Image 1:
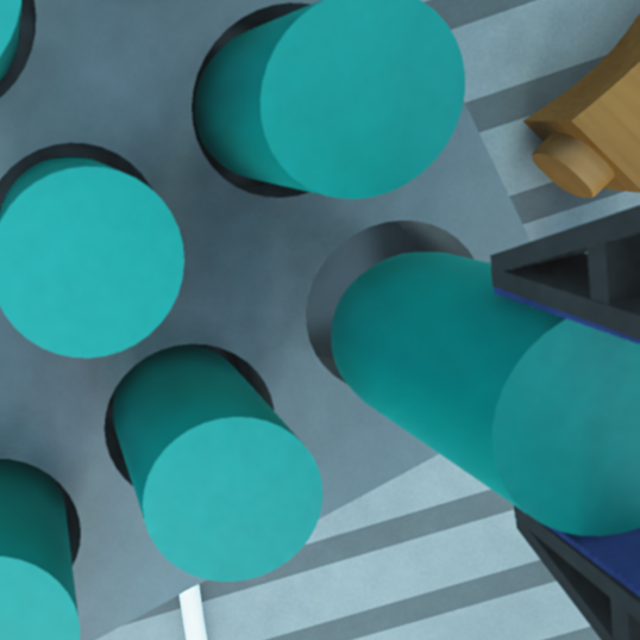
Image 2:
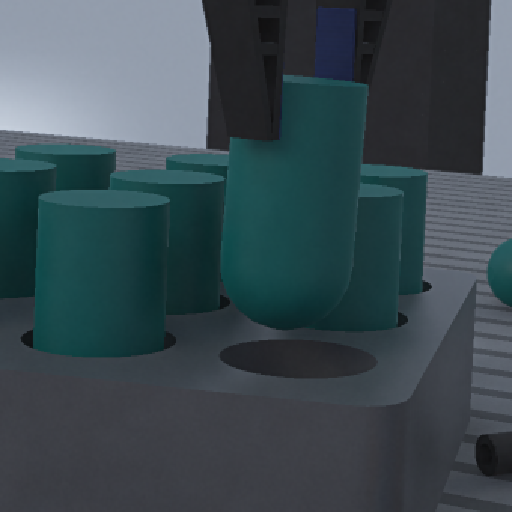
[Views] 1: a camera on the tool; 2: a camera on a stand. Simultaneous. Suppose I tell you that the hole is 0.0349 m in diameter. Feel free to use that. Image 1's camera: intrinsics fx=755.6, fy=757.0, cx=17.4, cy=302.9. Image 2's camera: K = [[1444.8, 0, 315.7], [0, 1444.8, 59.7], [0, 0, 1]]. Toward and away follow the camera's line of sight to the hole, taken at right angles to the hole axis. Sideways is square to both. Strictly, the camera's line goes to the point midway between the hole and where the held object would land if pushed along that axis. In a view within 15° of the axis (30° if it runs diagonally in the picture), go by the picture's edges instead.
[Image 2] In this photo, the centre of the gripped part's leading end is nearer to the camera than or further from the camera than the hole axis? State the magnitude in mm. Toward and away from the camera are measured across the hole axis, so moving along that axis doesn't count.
Further, 3.4 mm
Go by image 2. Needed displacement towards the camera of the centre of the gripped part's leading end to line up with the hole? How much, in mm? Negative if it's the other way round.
3.4
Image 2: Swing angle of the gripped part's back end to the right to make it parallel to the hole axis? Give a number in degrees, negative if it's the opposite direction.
-2
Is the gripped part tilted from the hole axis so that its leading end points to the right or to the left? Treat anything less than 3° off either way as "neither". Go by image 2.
neither
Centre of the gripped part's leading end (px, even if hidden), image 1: [380, 318]
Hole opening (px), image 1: [394, 308]
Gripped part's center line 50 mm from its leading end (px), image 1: [582, 407]
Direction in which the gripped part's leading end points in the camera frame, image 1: [-0.03, -0.20, 0.98]
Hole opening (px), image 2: [298, 358]
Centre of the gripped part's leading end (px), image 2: [280, 327]
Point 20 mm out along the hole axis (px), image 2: [302, 267]
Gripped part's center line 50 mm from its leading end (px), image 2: [300, 102]
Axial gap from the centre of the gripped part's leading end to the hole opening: 5.9 mm
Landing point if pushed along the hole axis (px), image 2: [279, 353]
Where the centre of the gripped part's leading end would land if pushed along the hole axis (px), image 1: [366, 311]
